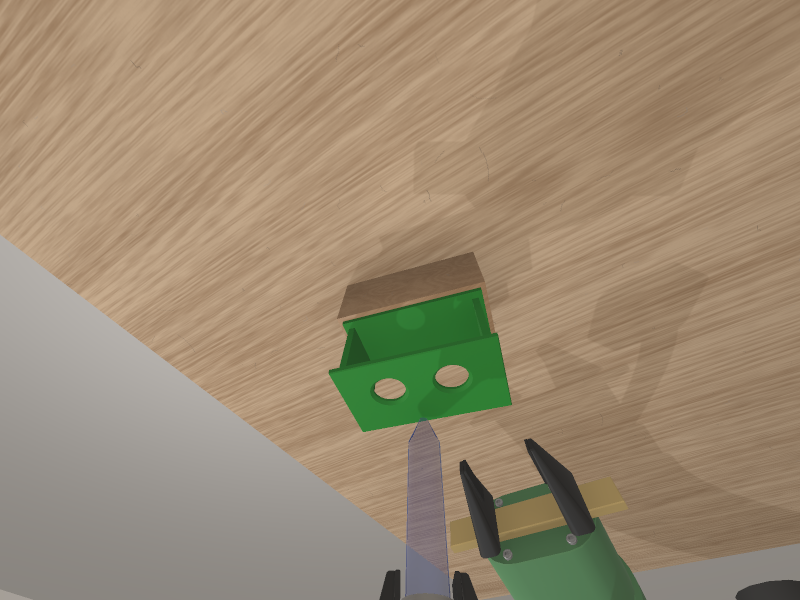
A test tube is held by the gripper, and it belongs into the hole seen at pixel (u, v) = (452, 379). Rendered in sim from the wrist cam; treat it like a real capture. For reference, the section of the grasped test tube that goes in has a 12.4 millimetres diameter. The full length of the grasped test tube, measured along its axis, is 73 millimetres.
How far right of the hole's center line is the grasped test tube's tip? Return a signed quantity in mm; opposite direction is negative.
-13.1
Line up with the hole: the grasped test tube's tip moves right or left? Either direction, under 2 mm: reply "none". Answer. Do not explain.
Right
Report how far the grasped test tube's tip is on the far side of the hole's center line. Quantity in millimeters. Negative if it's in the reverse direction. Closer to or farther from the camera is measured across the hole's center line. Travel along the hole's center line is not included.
20.5
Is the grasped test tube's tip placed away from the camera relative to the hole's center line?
Yes
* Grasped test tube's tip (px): (423,419)
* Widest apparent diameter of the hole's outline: 34 px
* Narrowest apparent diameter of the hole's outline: 24 px
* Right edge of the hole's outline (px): (469,378)
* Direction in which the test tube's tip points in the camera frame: [0.04, -0.54, 0.84]
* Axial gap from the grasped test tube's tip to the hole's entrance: 1.9 mm
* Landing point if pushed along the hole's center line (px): (423,415)
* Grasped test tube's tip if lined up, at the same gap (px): (453,383)
